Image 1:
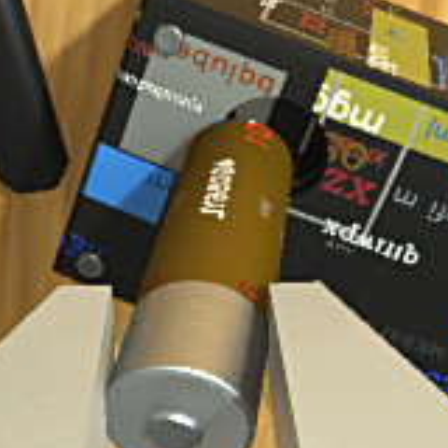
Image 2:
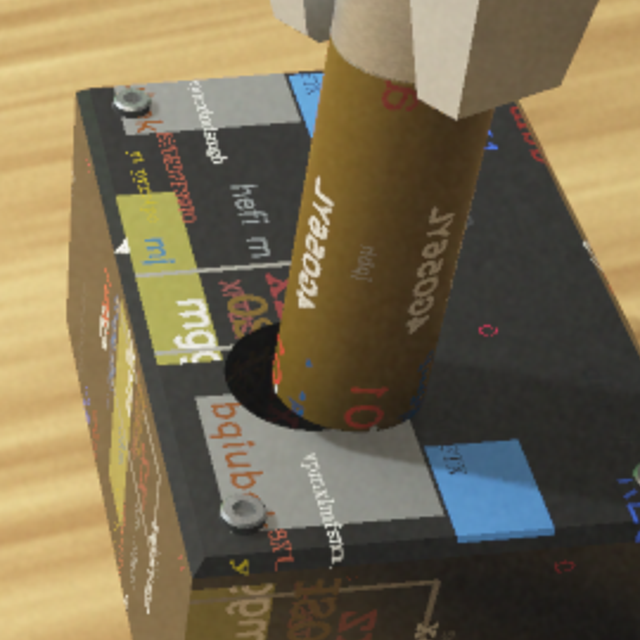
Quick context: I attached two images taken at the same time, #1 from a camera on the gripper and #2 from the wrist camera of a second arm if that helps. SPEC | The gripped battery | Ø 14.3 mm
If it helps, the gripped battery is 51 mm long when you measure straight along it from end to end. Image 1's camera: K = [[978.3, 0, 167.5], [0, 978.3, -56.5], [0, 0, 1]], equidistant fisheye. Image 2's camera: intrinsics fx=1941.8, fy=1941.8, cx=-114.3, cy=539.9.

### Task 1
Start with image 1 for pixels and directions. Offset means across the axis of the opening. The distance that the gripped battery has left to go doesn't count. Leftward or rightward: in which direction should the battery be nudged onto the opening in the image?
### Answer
Rightward
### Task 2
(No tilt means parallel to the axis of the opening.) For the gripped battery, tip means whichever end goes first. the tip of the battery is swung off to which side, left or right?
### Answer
left
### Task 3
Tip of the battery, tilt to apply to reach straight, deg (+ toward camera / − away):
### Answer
-2°
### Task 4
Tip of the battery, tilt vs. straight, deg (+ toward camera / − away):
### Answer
2°
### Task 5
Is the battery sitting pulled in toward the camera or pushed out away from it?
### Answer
Pushed out away from the camera, 3.1 mm.
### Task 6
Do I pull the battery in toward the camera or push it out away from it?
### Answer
Pull it in toward the camera, 3.1 mm.
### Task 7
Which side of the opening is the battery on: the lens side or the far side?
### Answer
the far side
